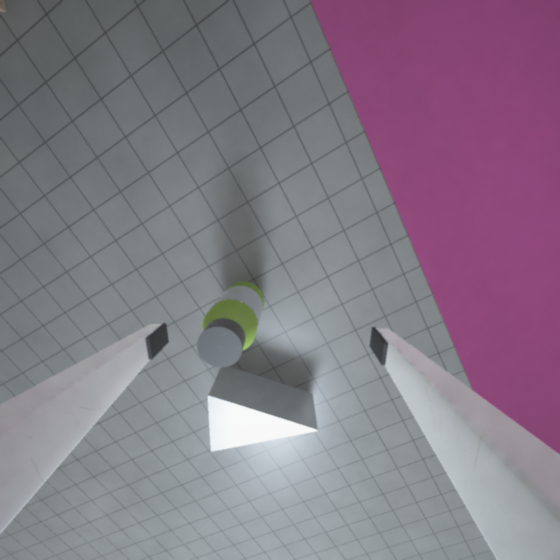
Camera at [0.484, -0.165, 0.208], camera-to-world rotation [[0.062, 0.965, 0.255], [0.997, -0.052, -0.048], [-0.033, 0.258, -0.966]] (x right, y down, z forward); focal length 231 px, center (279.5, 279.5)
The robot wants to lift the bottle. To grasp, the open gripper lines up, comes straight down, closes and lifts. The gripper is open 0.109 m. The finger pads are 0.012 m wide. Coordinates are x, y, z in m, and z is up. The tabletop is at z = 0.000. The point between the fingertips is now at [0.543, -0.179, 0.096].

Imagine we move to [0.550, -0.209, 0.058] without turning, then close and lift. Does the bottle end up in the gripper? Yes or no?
Yes

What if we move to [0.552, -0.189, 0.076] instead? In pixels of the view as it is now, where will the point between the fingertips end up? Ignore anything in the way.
[256, 332]

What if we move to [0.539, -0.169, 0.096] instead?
[285, 325]
